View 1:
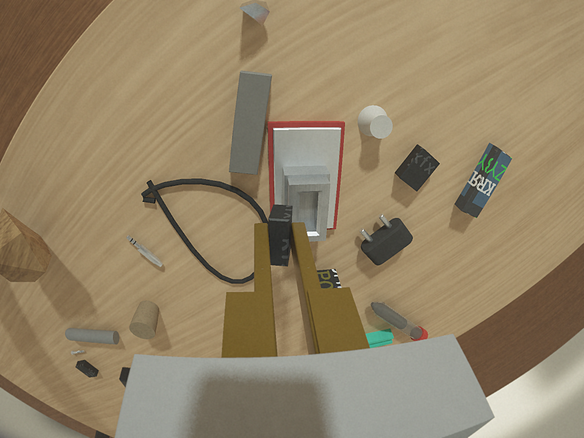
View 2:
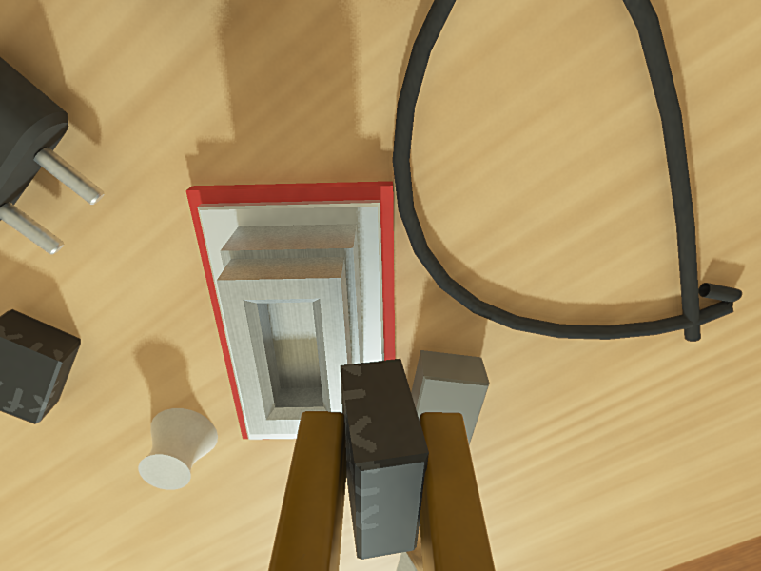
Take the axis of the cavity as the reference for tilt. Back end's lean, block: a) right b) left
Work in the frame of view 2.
a
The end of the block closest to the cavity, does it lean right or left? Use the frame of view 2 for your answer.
It leans left.
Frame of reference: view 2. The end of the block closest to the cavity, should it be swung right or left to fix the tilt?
It should be swung right.
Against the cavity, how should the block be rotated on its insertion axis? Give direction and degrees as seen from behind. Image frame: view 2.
Anticlockwise 2°
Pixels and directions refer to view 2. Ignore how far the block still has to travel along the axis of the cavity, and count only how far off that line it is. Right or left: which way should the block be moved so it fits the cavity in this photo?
left
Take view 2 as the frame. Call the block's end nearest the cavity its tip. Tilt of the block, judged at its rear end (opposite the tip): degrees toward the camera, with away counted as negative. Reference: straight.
-6°
